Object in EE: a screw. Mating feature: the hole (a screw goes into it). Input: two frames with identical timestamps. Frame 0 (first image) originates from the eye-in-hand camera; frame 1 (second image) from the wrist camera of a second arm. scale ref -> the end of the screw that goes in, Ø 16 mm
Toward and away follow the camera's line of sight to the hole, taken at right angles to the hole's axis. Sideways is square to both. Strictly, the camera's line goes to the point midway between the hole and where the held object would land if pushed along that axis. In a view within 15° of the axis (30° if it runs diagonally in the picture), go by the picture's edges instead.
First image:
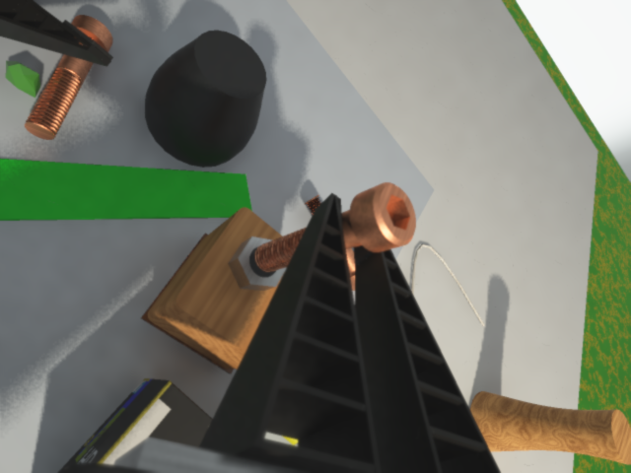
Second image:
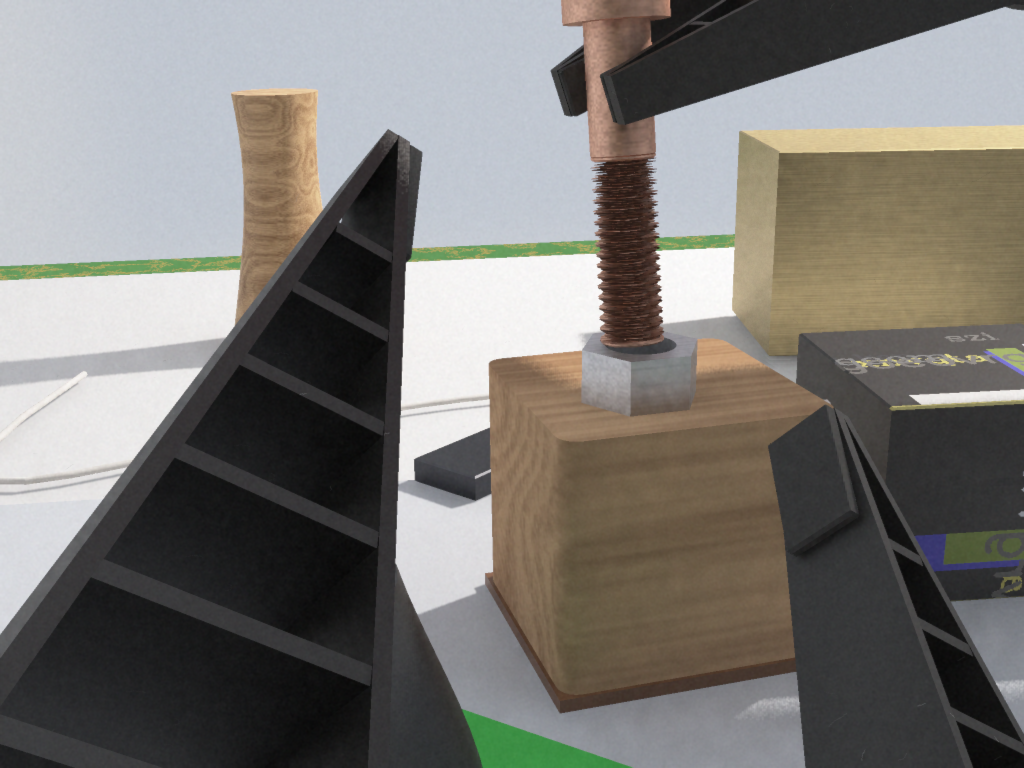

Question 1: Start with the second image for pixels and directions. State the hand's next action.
Swing the screw's tail end 4° right and 5° towards the camera, pivoting on its tip. Shift the screw 2.0 mm right and 0.9 mm away from the camera. Then push it straight in.
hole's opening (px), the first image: (264, 261)
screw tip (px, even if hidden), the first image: (266, 258)
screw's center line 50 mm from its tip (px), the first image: (328, 236)
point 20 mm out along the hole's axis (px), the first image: (282, 252)
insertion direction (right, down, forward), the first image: [-0.57, 0.28, 0.78]
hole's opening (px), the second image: (640, 344)
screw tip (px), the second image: (632, 341)
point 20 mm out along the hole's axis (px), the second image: (641, 263)
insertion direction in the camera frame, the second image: [0.01, 0.95, 0.31]
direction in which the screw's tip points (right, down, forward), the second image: [0.07, 0.97, 0.22]
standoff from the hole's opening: 0.9 mm
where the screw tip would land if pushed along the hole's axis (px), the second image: (632, 345)
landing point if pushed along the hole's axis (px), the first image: (265, 258)
